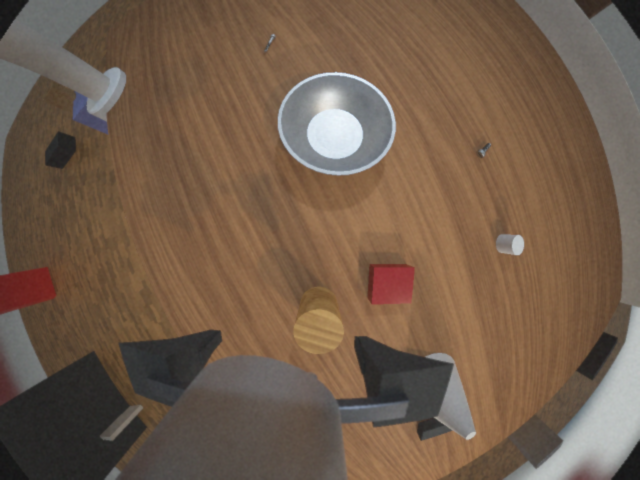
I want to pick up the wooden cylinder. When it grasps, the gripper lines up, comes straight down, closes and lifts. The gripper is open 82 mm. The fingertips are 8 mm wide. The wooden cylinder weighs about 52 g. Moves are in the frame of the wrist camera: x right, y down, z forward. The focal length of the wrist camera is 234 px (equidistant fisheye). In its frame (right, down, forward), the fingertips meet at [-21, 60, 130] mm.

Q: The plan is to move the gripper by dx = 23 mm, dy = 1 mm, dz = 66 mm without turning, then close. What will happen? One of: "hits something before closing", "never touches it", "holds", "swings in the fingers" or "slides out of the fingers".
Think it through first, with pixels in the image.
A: Open fingertips: [275, 309] and [369, 309]
Their height above the table: 47 mm
Way in: clear.
The fingers overlap it by 24 mm from their tips.
Width at the pads: 36 mm
Once gripped, the pads press on it about 20° from head-on.
Weight: about 52 g
Center of mass: [318, 316], 10 mm horizontally from the middle of where it's gripped
The pads can hold that.
Answer: holds
